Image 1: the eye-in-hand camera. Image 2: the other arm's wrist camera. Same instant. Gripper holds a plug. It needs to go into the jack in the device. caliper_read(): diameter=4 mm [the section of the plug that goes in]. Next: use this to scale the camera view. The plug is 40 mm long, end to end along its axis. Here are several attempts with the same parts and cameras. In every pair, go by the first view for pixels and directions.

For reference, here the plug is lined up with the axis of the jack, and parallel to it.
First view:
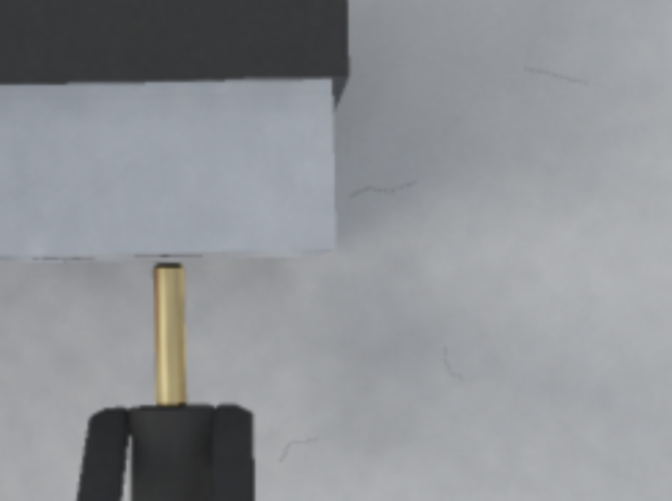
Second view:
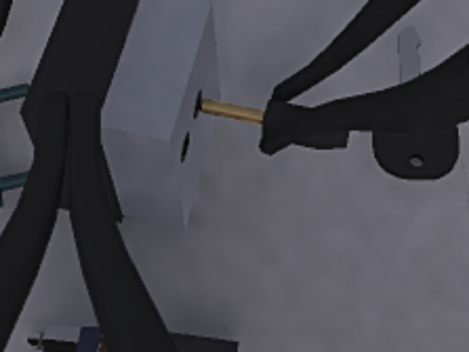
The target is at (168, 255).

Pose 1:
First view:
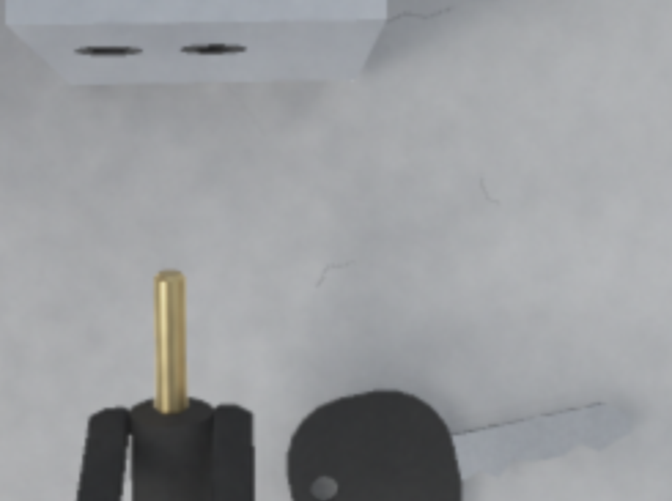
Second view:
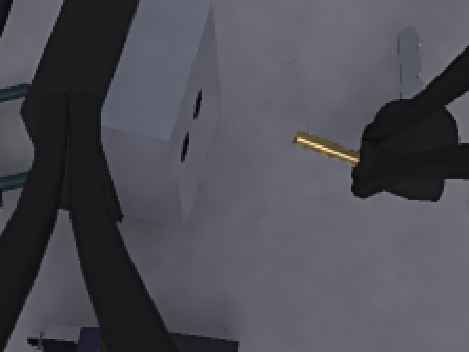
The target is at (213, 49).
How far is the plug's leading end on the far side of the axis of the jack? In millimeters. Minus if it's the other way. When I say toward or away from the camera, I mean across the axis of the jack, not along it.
-4
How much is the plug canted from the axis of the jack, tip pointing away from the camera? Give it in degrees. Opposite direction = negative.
-16
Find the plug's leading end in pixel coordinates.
(169, 272)

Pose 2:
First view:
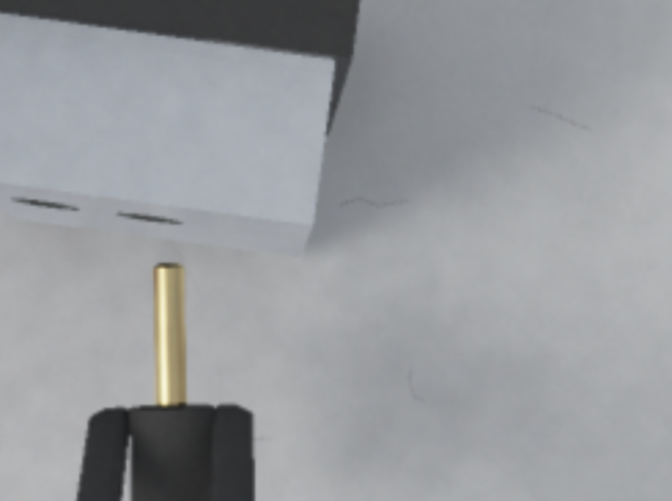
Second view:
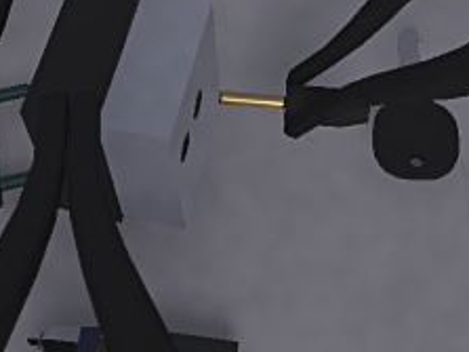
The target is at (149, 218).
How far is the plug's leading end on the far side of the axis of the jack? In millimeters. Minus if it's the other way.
-1
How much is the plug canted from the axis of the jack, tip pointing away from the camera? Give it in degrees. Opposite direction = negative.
-2
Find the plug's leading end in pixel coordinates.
(168, 263)
